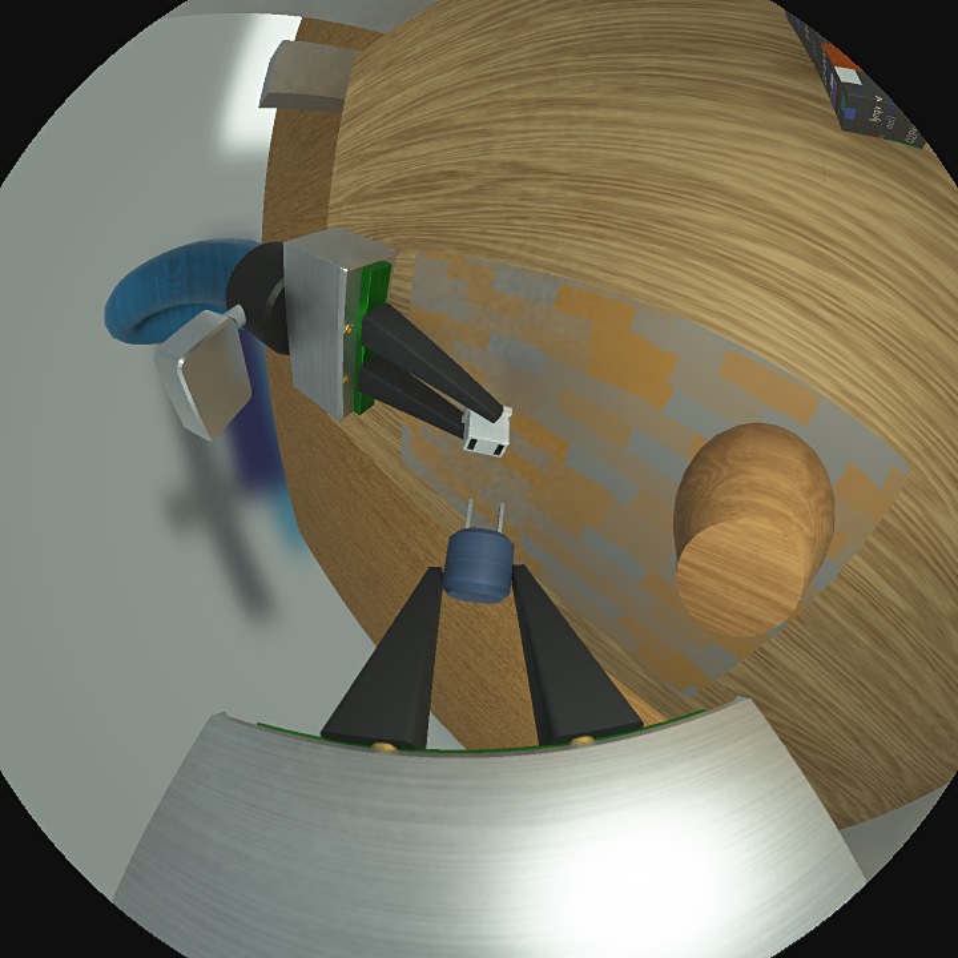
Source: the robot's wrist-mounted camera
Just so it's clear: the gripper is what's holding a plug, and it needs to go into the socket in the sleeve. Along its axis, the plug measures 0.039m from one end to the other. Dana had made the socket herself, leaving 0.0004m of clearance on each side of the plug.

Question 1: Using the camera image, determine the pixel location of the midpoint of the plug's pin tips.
(486, 503)
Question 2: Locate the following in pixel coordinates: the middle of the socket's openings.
(485, 447)
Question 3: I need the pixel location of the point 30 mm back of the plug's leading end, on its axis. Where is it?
(477, 574)
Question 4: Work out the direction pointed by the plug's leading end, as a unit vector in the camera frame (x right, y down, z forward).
[0.12, -0.87, 0.48]
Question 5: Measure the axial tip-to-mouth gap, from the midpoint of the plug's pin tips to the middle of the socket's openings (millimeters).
28.0 mm
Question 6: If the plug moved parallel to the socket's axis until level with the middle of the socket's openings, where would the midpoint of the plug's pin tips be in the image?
(488, 449)
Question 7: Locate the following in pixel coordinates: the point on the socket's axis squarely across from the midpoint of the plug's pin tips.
(483, 501)
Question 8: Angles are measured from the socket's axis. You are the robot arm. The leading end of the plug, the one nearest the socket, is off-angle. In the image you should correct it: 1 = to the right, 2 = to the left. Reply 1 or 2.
2
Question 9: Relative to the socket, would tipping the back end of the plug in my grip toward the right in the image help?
Yes
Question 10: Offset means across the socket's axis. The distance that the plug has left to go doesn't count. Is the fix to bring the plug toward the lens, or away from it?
Toward the lens, 1.8 mm.
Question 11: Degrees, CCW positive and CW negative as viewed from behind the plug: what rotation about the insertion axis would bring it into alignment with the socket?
-13°
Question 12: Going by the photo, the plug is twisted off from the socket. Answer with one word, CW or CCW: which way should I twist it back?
CW
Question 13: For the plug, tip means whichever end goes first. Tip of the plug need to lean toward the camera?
No
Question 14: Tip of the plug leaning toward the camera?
Yes
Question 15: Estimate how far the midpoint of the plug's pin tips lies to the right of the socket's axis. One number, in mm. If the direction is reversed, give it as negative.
1.2
